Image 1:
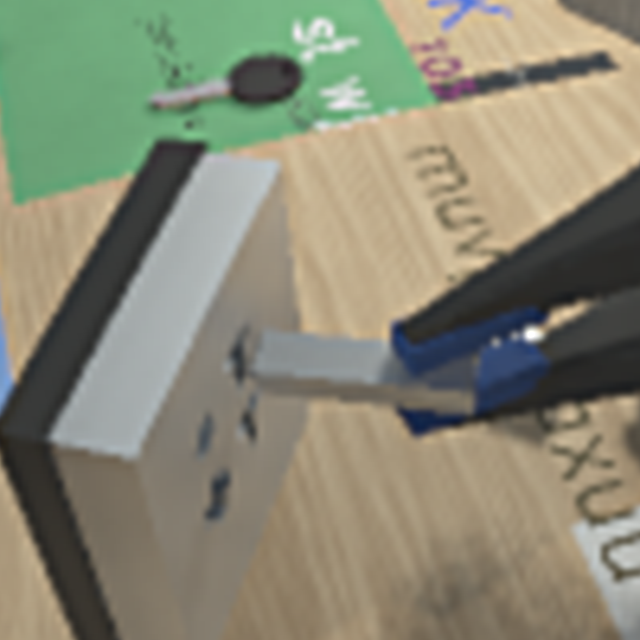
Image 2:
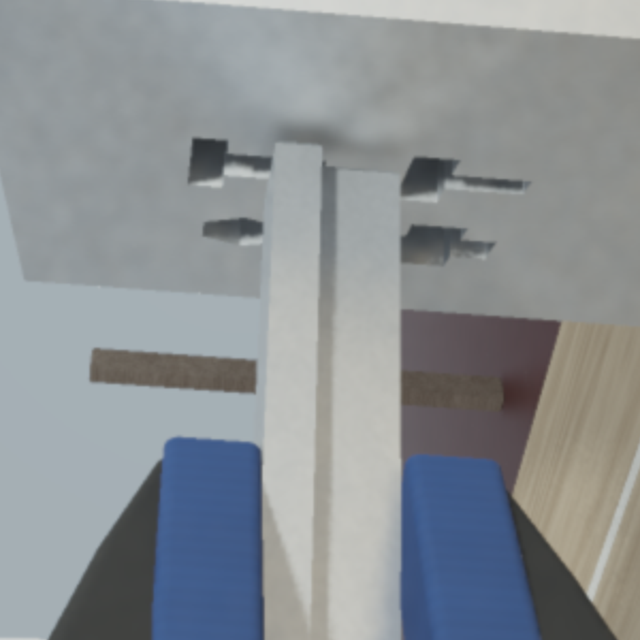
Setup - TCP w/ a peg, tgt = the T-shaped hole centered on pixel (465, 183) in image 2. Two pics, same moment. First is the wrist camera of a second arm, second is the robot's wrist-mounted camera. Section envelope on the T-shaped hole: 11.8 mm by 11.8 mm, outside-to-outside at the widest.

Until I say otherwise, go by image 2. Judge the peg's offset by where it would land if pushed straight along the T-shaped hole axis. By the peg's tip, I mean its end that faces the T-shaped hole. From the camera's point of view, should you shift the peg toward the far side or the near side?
The far side
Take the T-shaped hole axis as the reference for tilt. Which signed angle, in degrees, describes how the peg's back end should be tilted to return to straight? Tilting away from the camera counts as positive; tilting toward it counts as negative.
+7°
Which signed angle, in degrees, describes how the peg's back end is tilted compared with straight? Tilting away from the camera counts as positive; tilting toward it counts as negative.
-7°
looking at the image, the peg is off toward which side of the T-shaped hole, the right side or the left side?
the left side
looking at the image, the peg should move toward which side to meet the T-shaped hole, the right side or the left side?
the right side
